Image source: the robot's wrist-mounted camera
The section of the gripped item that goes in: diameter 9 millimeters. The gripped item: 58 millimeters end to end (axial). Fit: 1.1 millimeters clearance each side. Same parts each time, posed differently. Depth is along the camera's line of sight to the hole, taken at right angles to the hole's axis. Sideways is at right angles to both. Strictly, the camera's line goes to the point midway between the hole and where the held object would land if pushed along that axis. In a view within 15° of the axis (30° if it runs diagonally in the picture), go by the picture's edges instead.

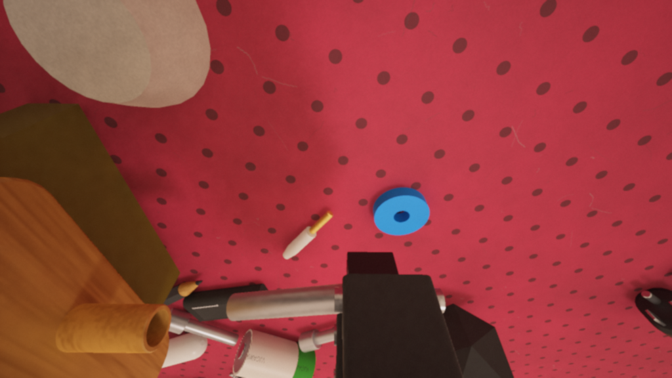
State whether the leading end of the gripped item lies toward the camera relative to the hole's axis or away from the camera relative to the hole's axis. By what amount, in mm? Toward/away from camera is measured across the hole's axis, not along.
away, 3.1 mm
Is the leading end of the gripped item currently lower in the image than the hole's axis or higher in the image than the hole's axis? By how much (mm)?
higher, 6.7 mm
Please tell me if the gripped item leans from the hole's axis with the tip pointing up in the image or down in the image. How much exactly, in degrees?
down, 4 deg
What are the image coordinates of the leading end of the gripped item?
(234, 306)
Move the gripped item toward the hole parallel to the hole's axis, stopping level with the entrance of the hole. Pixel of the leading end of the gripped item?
(169, 306)

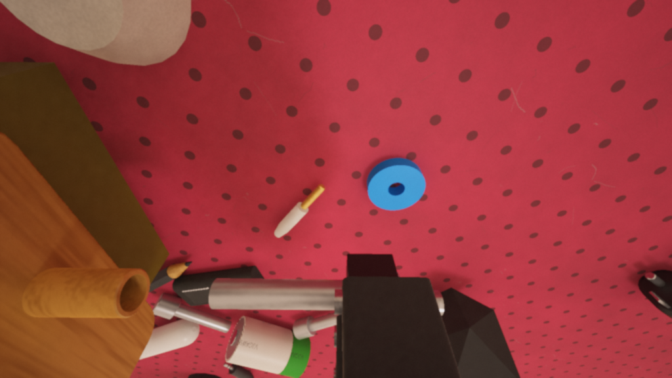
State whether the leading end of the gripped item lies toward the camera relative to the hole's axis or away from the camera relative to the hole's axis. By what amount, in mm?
0.0 mm
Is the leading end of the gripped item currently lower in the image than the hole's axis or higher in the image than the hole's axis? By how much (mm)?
0.0 mm
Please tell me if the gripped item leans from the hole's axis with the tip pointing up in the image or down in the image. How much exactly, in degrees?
0 deg
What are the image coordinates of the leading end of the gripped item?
(215, 293)
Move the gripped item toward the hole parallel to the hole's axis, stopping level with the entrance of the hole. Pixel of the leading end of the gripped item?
(134, 292)

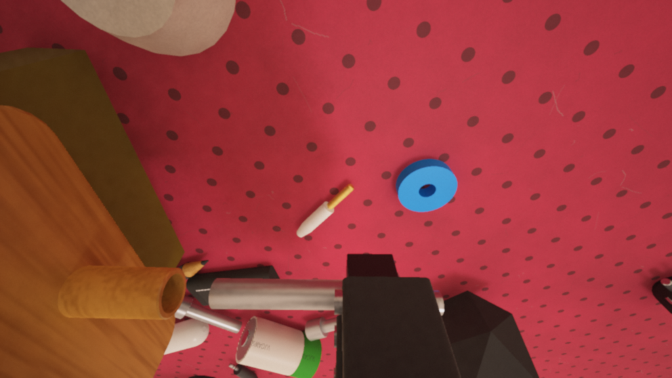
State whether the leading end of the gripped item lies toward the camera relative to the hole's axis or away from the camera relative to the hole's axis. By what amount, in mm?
away, 3.7 mm
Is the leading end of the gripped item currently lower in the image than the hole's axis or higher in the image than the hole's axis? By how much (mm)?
higher, 0.2 mm
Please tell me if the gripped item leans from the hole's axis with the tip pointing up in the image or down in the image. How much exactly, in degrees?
down, 1 deg
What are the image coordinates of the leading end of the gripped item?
(215, 293)
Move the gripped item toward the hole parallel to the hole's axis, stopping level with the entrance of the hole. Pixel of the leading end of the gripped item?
(180, 292)

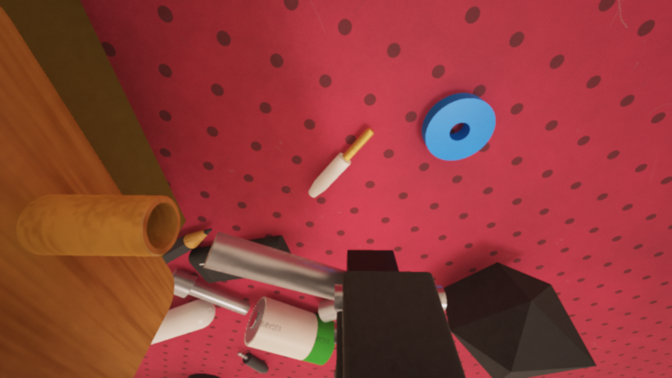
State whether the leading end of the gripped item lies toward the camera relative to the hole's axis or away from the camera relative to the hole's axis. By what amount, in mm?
away, 1.9 mm
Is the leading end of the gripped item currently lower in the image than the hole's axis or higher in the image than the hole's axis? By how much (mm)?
lower, 5.5 mm
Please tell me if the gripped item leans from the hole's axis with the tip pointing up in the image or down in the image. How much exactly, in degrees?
up, 17 deg
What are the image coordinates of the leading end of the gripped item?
(211, 249)
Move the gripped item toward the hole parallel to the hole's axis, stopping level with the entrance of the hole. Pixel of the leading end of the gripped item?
(165, 248)

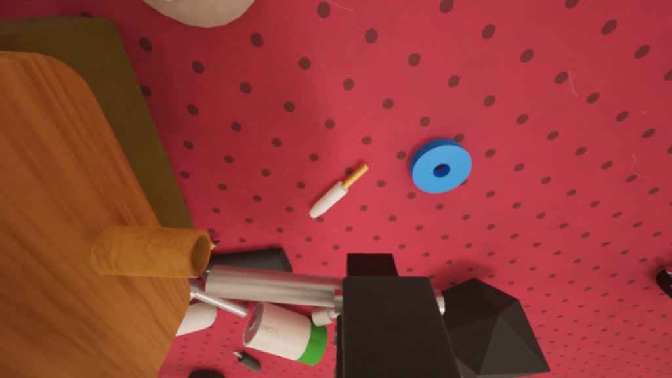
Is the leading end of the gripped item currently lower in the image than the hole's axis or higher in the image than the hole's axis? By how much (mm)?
lower, 7.8 mm
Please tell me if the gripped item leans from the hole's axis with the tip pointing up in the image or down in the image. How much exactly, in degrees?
up, 3 deg
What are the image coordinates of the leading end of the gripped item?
(212, 280)
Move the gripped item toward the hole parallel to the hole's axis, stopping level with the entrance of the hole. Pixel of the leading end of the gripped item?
(197, 279)

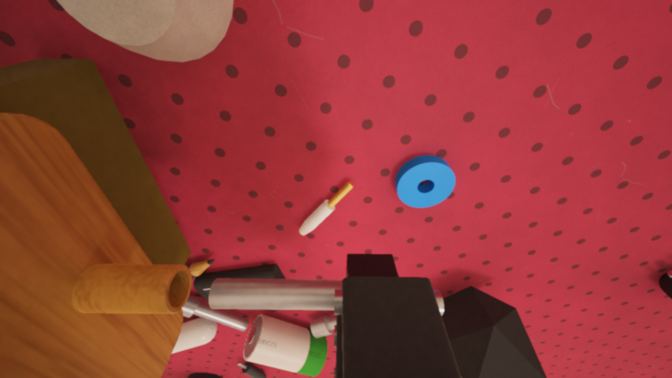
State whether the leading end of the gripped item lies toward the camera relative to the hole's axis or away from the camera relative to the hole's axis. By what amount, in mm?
away, 0.6 mm
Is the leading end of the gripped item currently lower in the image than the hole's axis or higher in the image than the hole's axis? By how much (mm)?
lower, 1.3 mm
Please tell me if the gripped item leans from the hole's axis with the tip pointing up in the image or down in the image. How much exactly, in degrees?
0 deg
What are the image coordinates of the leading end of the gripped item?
(215, 293)
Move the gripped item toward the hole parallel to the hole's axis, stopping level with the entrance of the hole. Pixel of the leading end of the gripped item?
(179, 292)

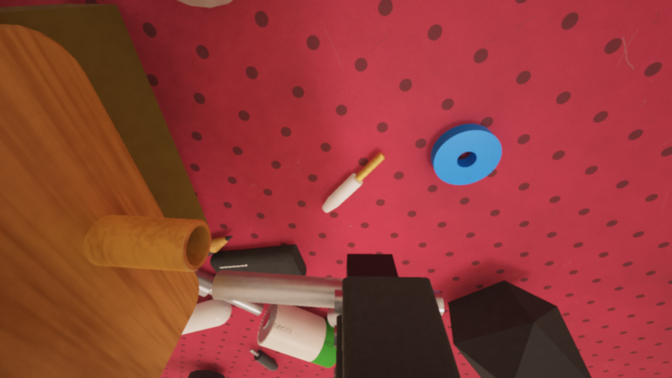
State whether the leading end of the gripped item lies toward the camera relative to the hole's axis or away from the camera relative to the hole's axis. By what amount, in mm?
away, 14.8 mm
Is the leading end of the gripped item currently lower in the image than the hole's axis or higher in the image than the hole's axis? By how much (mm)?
lower, 11.0 mm
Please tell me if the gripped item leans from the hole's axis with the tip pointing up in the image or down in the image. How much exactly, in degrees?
0 deg
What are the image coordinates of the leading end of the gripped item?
(218, 284)
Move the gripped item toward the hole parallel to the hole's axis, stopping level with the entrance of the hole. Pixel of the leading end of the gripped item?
(215, 284)

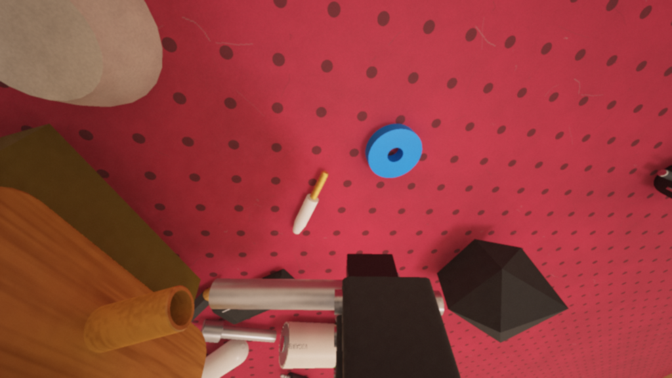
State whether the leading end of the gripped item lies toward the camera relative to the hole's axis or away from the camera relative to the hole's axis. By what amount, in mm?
toward, 5.3 mm
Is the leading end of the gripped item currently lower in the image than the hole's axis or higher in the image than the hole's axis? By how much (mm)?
higher, 1.6 mm
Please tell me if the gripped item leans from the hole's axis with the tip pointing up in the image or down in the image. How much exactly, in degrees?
up, 15 deg
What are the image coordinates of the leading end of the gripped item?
(215, 293)
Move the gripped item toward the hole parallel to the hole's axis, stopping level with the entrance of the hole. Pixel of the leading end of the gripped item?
(170, 305)
